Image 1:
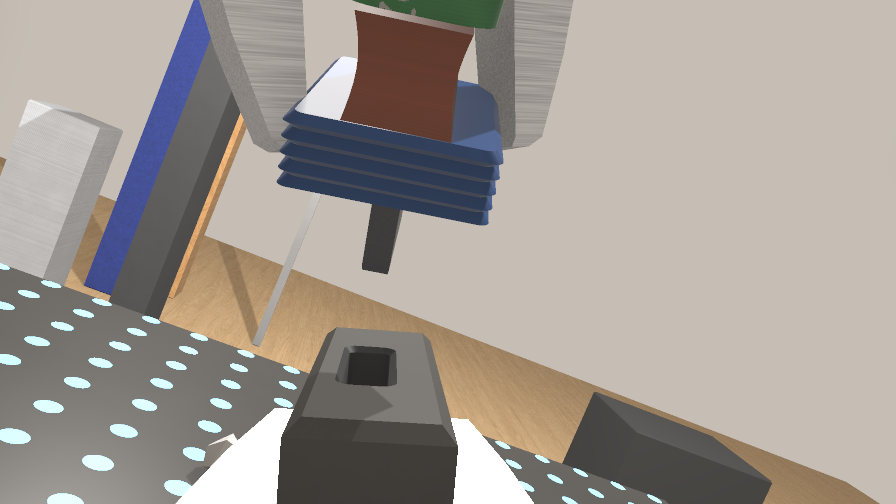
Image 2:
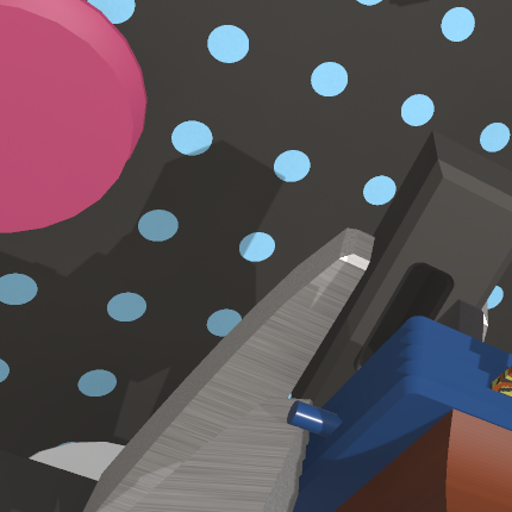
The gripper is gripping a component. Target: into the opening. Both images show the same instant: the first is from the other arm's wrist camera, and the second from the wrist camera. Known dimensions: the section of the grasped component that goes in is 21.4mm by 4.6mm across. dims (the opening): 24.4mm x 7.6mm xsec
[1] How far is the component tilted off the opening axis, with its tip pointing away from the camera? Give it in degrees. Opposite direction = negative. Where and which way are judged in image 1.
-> 23

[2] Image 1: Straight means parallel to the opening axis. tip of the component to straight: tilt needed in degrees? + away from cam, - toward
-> -23°

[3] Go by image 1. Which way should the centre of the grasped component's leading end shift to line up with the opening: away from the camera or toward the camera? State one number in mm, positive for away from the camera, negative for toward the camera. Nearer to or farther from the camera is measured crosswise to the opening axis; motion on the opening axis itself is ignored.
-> -9.5

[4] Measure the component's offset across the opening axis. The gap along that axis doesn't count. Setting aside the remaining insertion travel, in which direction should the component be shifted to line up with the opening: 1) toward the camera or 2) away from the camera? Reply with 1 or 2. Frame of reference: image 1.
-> 1

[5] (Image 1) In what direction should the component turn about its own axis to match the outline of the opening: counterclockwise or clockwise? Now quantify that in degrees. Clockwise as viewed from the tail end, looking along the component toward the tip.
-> 4° counterclockwise

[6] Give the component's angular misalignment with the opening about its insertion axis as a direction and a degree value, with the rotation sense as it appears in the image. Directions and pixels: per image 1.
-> clockwise 4 deg

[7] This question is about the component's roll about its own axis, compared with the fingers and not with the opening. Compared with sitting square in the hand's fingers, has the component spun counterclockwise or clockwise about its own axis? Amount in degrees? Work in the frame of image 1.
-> 29° clockwise

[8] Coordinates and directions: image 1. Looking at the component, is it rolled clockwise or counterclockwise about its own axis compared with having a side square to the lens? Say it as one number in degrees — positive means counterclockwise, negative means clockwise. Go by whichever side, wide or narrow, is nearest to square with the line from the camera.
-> -3

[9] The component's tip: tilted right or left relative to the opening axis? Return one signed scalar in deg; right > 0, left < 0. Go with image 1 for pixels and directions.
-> -5

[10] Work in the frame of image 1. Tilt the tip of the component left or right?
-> Right
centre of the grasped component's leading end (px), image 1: (382, 245)
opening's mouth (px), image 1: (368, 363)
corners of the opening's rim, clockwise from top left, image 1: (350, 346), (390, 349), (390, 385), (340, 382)
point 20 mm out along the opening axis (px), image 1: (377, 246)
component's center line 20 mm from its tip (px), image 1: (400, 141)
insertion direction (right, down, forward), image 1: [-0.09, 0.99, 0.08]
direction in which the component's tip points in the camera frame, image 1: [-0.20, 0.87, 0.44]
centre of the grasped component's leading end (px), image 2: (436, 336)
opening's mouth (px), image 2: (403, 324)
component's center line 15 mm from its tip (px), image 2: (430, 414)
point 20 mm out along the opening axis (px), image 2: (405, 381)
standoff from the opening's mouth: 19.5 mm
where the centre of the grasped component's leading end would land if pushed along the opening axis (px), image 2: (430, 285)
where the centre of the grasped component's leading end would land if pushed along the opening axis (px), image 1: (373, 351)
